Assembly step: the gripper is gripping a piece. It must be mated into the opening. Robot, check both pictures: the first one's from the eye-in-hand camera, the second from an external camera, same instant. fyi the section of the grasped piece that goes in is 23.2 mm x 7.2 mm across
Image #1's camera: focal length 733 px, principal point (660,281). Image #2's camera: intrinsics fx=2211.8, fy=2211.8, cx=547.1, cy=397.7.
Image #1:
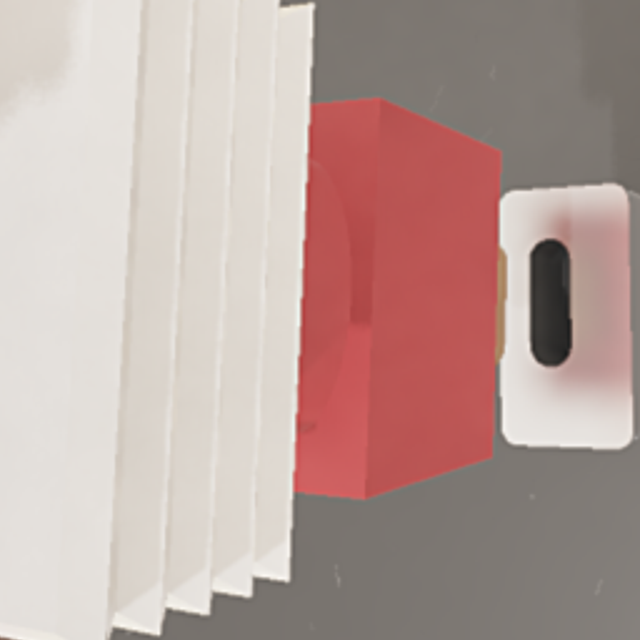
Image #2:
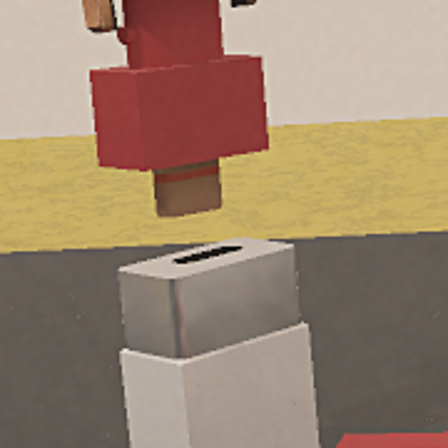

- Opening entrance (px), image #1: (549,302)
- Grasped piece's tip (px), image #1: (489,304)
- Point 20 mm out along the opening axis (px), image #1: (498,303)
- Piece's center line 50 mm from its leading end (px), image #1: (263,293)
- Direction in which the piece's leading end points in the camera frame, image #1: [0.31, 0.06, 0.95]
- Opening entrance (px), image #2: (207,254)
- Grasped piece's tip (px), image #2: (190,212)
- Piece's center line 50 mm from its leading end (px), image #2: (175,45)
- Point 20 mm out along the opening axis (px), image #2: (201,189)
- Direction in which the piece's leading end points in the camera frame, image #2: [0.05, 0.97, 0.25]
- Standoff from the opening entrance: 12 mm
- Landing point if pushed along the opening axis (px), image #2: (194,252)
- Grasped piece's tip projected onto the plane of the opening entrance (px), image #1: (521,304)
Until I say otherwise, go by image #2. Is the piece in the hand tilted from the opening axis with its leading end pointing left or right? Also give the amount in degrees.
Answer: Left, 1 degree
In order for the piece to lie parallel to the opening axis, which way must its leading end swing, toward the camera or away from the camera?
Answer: Away
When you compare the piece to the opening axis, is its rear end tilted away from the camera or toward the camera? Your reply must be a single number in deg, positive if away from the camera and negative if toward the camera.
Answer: 2
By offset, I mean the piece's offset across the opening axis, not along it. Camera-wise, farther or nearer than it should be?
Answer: Farther
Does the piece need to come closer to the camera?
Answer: Yes.
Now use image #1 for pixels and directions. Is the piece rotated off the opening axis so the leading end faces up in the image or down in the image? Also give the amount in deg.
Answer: Down, 2 degrees
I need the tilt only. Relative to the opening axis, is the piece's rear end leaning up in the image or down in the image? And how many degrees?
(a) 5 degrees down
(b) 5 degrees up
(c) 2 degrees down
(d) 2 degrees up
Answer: d
